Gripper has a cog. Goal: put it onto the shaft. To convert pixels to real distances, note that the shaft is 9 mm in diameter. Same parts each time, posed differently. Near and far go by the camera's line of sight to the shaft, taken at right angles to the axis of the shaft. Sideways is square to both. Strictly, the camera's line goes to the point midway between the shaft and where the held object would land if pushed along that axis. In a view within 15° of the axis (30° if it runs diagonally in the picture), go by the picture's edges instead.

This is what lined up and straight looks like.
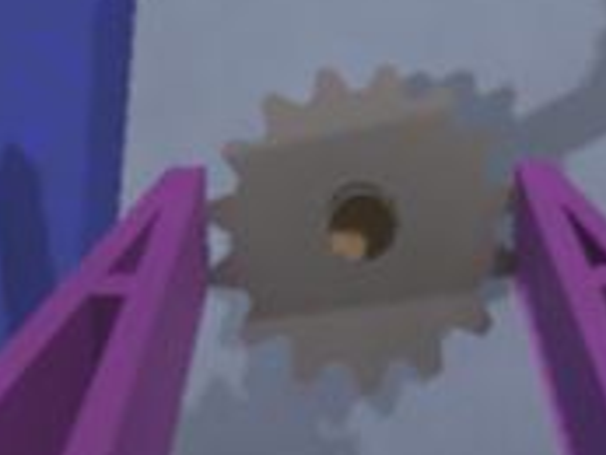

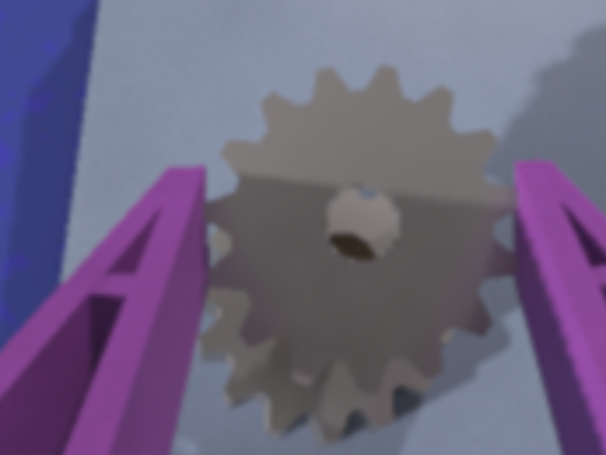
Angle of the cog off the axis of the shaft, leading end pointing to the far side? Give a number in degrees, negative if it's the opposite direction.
15.7
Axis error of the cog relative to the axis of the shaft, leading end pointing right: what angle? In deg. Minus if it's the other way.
0.4
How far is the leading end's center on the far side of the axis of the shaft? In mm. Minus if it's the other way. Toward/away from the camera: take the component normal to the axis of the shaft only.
4.4
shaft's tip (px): [344, 265]

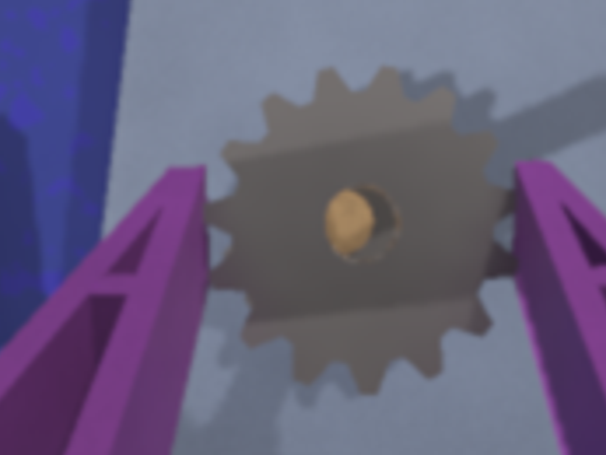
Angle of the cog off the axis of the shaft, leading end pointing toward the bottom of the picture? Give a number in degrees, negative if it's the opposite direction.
0.0
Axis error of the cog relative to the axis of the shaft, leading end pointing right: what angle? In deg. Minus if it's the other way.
0.0
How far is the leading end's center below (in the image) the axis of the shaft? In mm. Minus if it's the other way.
0.0
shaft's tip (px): [341, 222]

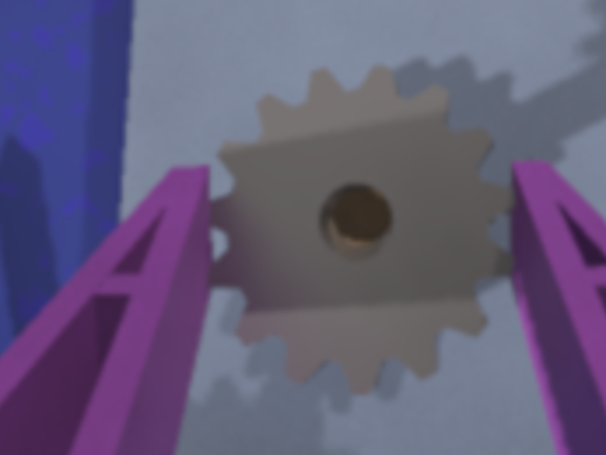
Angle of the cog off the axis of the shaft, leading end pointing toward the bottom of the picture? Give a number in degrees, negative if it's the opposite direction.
0.3
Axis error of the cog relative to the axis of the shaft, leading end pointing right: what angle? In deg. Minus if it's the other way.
6.7
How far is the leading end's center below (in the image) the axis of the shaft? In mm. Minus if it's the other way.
2.3
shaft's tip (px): [362, 209]

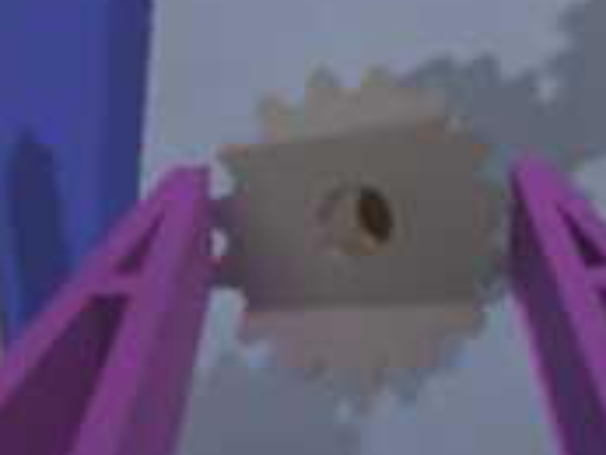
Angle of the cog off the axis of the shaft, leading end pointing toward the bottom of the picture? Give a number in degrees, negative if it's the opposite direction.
-0.4
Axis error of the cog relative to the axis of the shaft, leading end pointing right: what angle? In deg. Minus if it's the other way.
7.2
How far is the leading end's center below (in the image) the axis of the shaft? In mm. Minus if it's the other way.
2.0
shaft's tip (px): [389, 209]

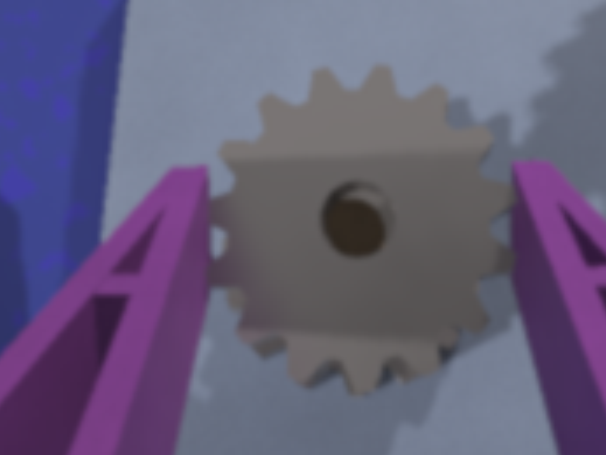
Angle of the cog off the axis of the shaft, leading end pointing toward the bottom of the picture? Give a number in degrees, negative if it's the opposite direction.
-4.0
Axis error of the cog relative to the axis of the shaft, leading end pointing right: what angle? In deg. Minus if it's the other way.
3.9
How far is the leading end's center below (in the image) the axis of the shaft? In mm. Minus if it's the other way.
-0.3
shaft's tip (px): [351, 231]
